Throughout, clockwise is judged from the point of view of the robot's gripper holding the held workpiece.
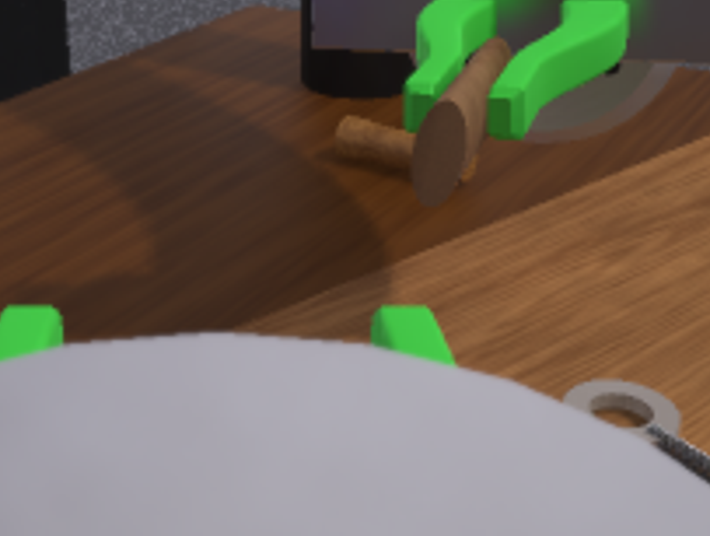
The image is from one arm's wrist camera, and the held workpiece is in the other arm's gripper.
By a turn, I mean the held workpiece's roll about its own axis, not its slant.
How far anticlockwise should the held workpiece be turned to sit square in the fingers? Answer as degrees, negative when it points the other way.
-12
